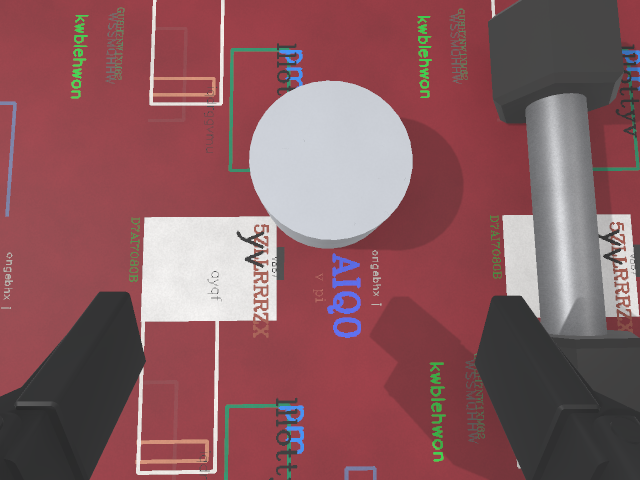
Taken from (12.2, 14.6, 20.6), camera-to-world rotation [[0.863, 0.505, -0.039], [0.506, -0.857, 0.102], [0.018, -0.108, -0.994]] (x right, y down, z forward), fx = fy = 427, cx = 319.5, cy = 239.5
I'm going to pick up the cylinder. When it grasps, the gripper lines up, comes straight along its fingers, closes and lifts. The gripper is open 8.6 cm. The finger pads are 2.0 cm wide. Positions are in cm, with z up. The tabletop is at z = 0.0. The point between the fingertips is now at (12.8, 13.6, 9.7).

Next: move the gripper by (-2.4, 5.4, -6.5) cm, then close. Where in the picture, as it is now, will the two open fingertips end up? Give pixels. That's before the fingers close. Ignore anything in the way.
(224, 168) and (430, 171)

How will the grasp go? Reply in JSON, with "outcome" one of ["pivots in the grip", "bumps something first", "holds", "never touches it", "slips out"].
{"outcome": "holds"}

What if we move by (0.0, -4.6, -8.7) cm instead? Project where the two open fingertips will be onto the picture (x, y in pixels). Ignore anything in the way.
(161, 400) and (356, 401)

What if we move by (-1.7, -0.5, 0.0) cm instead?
(71, 312) and (415, 315)
